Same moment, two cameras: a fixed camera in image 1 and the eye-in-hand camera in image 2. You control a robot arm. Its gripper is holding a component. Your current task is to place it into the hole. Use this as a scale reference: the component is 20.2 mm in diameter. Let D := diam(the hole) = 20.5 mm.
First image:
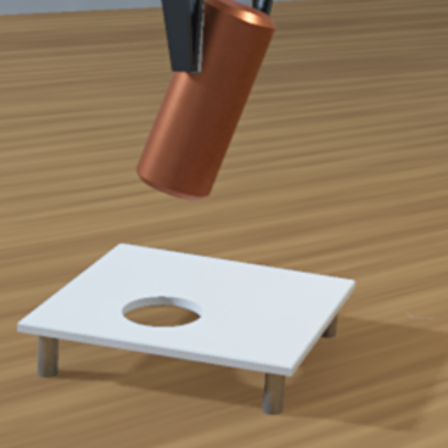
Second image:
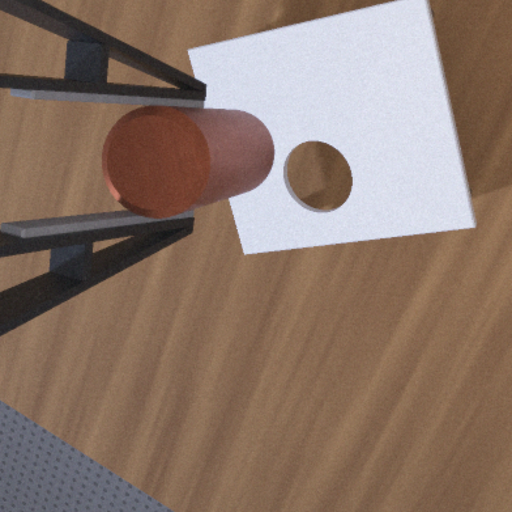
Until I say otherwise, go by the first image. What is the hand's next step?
Swing the component's rear end 17° left and 4° toward the camera, pivoting on its leading end. Shift the component 16.5 mm toward the camera. Then push it straight in.
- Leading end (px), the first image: [170, 187]
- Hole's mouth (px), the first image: [162, 311]
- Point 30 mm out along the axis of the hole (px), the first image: [168, 202]
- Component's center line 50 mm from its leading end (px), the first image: [239, 12]
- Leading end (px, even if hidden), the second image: [235, 151]
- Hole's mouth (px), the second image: [317, 177]
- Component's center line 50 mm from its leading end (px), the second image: [155, 162]
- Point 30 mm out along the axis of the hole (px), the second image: [268, 212]
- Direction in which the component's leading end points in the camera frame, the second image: [0.12, -0.05, 0.99]
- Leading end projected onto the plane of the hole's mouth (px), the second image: [285, 125]
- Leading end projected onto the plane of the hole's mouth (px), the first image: [165, 287]
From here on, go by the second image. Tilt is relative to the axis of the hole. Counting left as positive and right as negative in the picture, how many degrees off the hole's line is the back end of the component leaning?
-12°
